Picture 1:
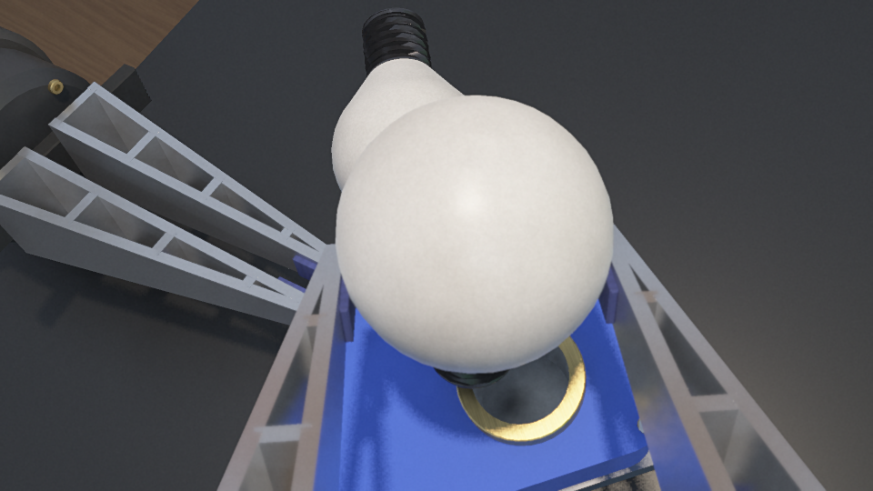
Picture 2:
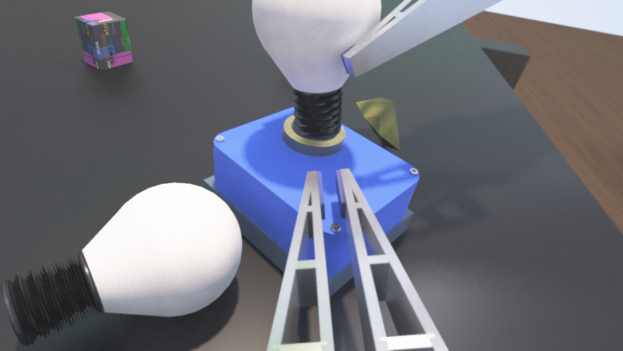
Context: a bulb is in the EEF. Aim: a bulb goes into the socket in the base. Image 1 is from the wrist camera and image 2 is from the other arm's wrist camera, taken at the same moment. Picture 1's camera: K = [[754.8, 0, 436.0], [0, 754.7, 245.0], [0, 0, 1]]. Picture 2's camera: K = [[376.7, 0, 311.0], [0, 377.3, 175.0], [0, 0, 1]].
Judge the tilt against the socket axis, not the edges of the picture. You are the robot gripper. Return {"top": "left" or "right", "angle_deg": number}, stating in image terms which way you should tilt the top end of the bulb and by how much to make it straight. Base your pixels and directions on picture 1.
{"top": "left", "angle_deg": 9.7}
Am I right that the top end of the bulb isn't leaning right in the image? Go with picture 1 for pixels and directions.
No
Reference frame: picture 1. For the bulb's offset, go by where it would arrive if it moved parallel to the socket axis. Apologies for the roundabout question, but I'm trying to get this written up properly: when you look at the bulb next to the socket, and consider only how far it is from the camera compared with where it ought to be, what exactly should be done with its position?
Move it closer to the camera
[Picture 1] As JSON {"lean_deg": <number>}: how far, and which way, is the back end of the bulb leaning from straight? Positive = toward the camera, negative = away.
{"lean_deg": -3.2}
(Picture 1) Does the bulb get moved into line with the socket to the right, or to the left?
right
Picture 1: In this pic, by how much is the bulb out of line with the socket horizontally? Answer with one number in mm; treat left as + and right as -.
+9 mm
